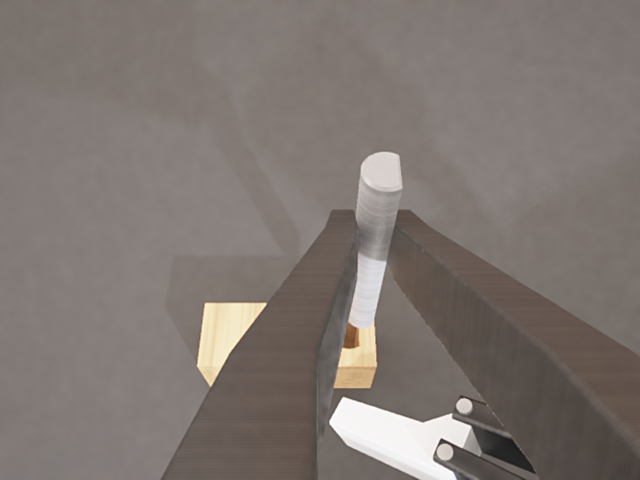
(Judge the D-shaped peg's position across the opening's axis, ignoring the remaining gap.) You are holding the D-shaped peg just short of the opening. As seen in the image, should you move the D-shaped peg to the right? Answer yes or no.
No

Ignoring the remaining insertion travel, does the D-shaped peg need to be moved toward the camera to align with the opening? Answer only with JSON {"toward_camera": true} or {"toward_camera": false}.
{"toward_camera": true}
